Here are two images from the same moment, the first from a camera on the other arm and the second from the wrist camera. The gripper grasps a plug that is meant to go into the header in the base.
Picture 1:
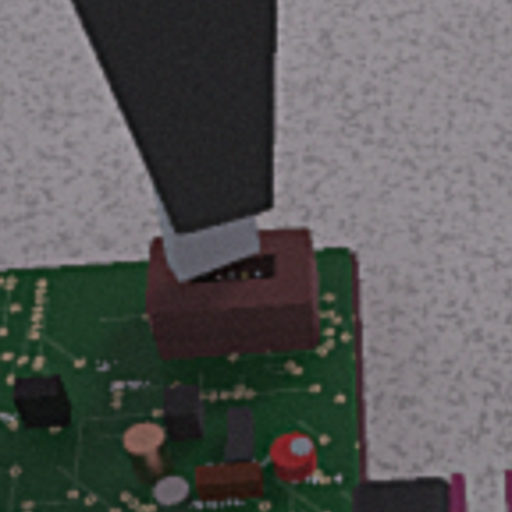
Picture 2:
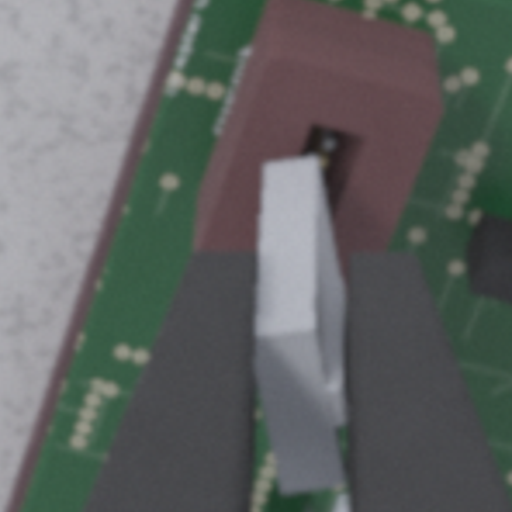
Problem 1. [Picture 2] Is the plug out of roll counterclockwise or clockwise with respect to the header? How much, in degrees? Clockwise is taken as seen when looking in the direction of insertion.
counterclockwise, 27°

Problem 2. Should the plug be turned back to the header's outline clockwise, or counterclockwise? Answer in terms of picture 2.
clockwise

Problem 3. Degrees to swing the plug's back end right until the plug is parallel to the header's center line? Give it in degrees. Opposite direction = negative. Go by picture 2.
+1

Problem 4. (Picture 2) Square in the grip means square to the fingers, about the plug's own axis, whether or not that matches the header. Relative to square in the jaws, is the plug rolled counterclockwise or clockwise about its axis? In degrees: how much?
counterclockwise, 10°

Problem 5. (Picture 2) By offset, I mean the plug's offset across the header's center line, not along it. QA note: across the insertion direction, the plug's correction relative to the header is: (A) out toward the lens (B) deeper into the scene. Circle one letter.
A

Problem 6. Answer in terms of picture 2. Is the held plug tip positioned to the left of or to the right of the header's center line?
left

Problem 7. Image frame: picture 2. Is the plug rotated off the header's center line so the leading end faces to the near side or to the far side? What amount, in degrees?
far side, 3°

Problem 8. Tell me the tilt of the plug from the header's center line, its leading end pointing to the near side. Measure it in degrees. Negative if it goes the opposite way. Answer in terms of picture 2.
-3
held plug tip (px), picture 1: [214, 258]
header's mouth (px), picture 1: [230, 269]
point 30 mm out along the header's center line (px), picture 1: [195, 120]
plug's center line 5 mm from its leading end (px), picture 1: [210, 234]
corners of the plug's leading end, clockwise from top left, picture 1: [168, 265], [247, 234], [260, 252], [180, 283]
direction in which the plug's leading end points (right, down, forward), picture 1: [-0.07, 0.65, 0.76]
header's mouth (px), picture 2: [315, 191]
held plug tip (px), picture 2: [303, 222]
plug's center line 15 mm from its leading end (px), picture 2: [300, 330]
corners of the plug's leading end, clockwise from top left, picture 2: [265, 162], [316, 155], [340, 280], [290, 287]
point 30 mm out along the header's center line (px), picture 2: [318, 439]
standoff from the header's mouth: 2.1 mm
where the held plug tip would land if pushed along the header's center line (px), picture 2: [303, 207]
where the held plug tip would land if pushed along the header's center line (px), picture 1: [216, 267]
